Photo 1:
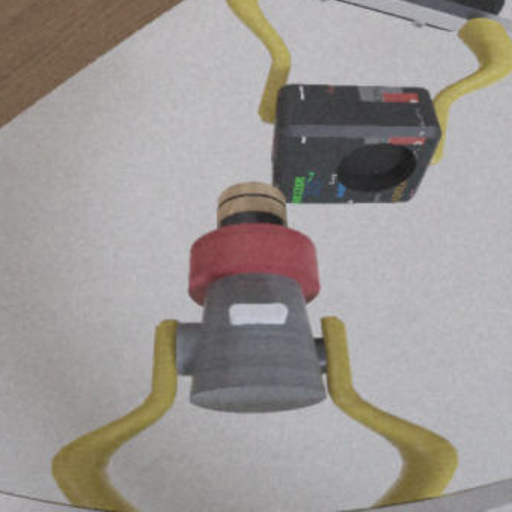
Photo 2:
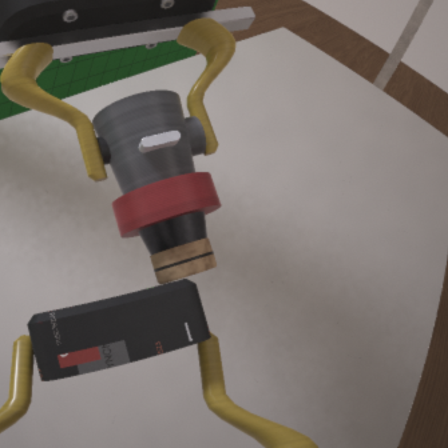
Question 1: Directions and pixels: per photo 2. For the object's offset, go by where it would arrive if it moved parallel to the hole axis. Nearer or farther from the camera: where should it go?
nearer
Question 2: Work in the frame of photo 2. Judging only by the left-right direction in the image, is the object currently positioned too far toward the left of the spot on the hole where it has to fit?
No
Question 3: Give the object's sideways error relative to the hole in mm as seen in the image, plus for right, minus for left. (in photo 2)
+29.0 mm
